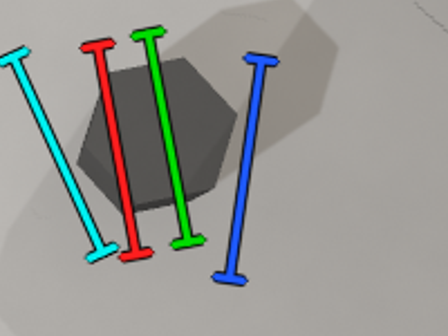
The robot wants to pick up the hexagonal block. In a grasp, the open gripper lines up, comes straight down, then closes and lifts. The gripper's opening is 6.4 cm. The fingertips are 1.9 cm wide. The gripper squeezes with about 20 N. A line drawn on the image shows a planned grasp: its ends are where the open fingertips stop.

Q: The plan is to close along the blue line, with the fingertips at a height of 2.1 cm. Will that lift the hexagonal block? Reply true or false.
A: false
